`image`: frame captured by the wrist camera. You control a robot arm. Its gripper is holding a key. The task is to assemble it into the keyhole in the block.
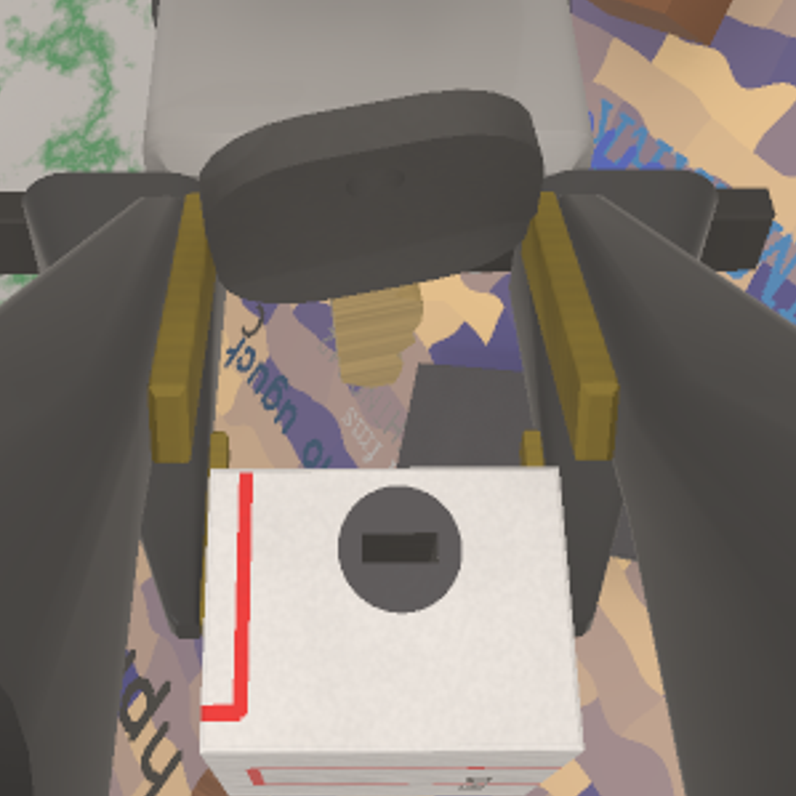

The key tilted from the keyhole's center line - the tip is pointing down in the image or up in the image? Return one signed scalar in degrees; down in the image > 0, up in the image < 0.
-1.0
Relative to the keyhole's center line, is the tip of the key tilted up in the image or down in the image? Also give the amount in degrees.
Up, 1.0°
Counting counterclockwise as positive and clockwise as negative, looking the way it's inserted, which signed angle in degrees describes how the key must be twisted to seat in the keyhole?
-9.9°
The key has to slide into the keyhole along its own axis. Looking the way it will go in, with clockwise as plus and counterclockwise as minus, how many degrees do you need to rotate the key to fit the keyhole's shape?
+9.9°
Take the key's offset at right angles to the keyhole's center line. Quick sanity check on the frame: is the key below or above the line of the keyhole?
Above
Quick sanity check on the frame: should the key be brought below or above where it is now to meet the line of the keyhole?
Below
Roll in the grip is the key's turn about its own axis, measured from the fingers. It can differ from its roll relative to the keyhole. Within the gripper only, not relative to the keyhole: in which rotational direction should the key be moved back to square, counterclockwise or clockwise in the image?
Clockwise
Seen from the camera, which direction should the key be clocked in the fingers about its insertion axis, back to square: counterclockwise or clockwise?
clockwise
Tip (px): (380, 373)
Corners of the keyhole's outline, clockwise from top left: (361, 533), (437, 532), (438, 562), (362, 563)
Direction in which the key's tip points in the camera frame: [0.05, 0.50, 0.86]
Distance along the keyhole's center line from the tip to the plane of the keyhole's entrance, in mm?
Unclear when looking along the axis: about 22 to 39 mm. A look from the side would help.
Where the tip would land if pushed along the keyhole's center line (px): (371, 467)
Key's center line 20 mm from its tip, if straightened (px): (387, 287)
